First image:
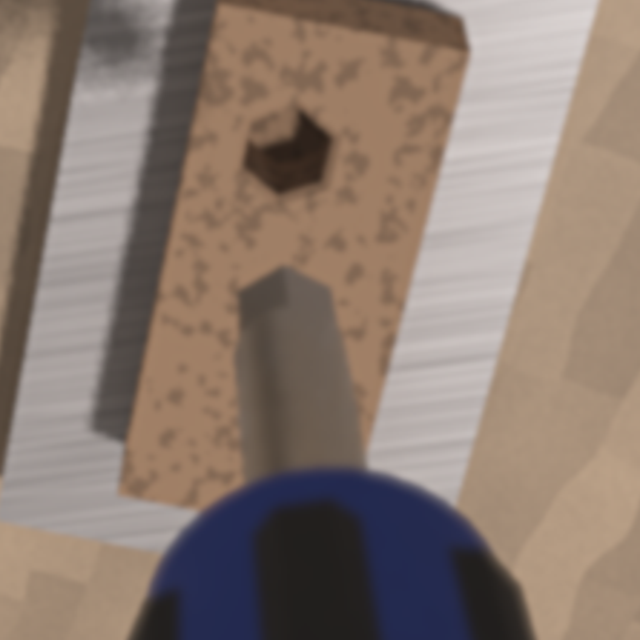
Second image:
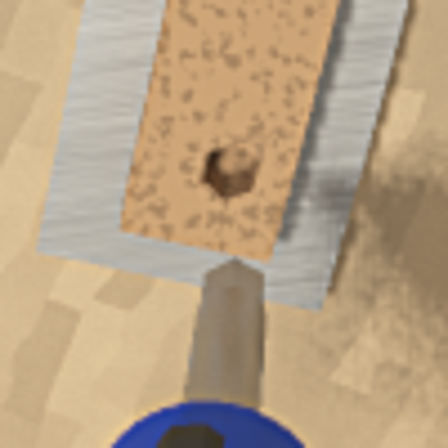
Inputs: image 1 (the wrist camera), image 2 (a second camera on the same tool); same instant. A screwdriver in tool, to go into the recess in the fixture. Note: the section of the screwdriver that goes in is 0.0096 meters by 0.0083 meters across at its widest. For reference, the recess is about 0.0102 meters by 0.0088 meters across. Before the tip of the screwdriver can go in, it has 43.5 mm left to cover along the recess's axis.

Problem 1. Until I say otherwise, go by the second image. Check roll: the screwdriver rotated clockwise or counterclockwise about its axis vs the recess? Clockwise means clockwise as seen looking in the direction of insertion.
counterclockwise
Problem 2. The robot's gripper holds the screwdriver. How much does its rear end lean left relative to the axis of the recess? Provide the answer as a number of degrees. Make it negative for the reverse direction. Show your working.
Tip at (234, 286)
30 mm back along its center line: (223, 389)
If it were straight, that would be at (237, 393)
The difference has a component of 13.9 px left
At about 8.1 px/mm, that's 13.9 / 8.1 = 1.7 mm
Its rear end leans asin(1.7 / 30) = 3° that way, so its tip points right
Answer: +3
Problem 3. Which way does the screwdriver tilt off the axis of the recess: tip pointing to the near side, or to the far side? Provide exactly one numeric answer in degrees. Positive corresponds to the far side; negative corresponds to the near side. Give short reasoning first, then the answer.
If it were straight, the screwdriver would be seen about 26° from end-on
It's seen about 25° from end-on
Its rear end leans 26 - 25 = 1° to the near side, so its tip points to the far side
Answer: +1
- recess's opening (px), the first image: (286, 154)
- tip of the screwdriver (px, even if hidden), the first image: (284, 311)
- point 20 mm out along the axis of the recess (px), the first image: (285, 219)
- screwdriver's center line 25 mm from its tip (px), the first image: (300, 434)
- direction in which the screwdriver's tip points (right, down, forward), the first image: [0.03, -0.45, 0.89]
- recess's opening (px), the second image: (230, 173)
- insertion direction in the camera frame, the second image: [0.13, -0.50, 0.85]
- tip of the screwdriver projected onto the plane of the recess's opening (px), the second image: (230, 173)
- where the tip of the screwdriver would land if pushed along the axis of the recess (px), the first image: (287, 155)
